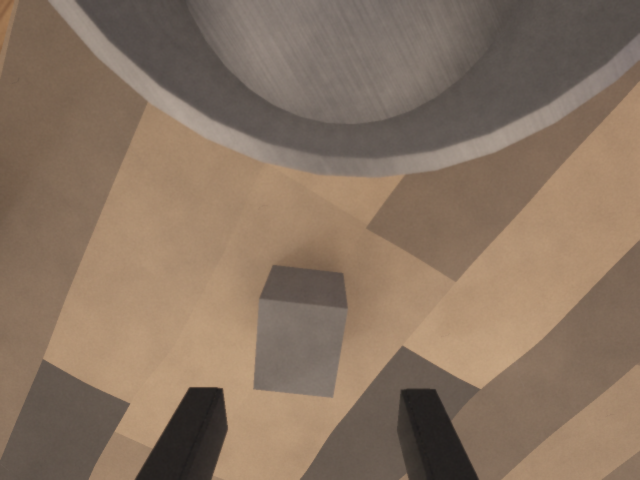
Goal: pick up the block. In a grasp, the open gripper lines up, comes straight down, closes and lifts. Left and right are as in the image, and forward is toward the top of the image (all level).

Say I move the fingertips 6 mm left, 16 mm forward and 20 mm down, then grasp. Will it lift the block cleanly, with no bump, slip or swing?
Yes
